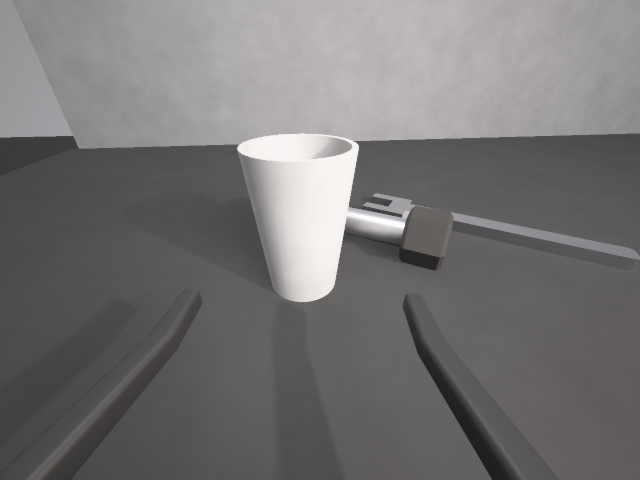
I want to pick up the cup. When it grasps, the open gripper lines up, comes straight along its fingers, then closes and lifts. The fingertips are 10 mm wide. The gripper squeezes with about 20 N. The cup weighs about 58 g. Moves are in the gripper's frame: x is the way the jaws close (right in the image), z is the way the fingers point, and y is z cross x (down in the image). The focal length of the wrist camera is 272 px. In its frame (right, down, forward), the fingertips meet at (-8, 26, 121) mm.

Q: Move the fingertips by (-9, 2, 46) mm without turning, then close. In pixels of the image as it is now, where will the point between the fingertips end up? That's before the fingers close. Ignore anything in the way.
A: (293, 245)

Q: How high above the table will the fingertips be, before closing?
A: 46 mm

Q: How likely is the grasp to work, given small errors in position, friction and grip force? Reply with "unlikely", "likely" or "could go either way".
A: unlikely

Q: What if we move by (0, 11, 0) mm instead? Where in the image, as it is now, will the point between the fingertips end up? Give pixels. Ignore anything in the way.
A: (302, 317)

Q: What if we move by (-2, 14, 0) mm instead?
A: (298, 321)
